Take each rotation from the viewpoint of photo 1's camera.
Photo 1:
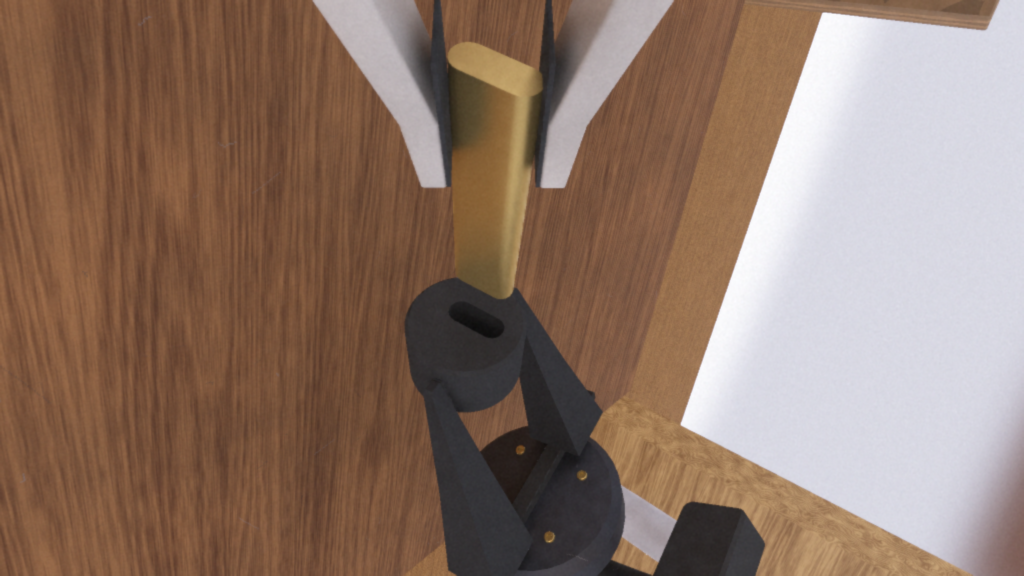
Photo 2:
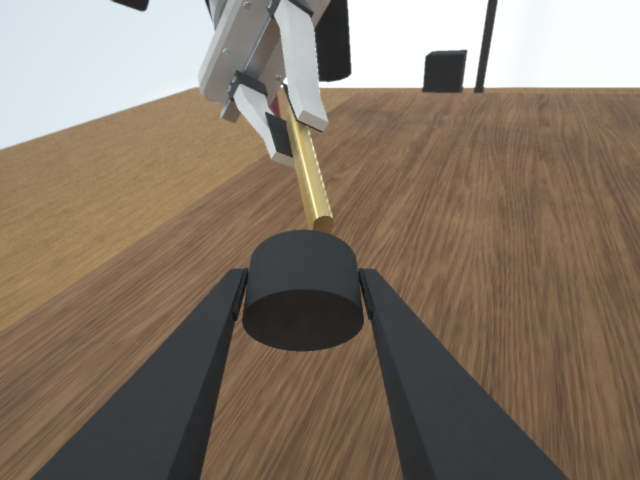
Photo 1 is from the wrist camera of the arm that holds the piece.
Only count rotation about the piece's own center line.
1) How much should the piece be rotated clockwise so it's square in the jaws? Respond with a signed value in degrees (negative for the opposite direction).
-30
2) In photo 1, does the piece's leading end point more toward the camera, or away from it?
away
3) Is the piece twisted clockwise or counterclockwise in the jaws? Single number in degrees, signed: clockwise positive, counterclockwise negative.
+30
